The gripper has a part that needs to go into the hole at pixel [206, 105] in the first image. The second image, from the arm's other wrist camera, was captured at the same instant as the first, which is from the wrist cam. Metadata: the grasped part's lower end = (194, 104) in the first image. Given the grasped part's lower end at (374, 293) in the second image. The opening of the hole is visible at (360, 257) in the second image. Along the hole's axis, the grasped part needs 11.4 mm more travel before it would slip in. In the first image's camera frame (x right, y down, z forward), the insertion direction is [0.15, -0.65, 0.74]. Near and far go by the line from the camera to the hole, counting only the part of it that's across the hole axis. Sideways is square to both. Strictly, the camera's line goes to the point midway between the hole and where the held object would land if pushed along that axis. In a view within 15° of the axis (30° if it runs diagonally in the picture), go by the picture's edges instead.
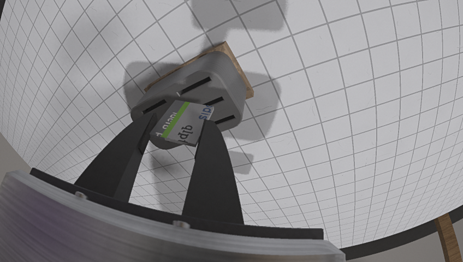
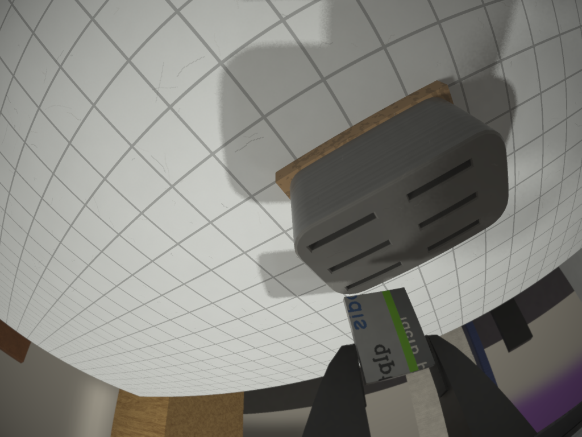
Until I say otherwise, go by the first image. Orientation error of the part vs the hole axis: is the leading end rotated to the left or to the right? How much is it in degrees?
3.7° right
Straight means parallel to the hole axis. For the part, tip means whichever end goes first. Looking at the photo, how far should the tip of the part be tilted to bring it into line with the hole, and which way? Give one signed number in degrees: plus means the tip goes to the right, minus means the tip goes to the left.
-3.7°
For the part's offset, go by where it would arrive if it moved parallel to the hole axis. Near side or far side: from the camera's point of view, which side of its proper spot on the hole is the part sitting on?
Near side
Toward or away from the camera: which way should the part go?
Away from the camera
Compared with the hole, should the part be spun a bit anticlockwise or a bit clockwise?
anticlockwise
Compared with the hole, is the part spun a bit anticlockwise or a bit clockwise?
clockwise
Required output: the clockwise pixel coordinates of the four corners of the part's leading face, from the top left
(175, 99), (214, 106), (214, 109), (175, 102)
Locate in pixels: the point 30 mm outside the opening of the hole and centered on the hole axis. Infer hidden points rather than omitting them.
(193, 136)
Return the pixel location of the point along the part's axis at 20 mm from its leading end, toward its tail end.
(181, 125)
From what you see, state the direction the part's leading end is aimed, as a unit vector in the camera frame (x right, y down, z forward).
[0.21, -0.63, 0.75]
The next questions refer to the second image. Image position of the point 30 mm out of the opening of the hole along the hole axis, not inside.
(380, 330)
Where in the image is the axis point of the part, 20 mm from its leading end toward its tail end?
(391, 342)
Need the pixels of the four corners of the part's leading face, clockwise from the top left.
(343, 296), (404, 286), (402, 290), (342, 299)
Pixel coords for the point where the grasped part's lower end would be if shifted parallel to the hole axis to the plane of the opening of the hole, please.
(367, 269)
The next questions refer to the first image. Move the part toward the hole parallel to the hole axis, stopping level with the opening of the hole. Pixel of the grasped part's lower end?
(199, 94)
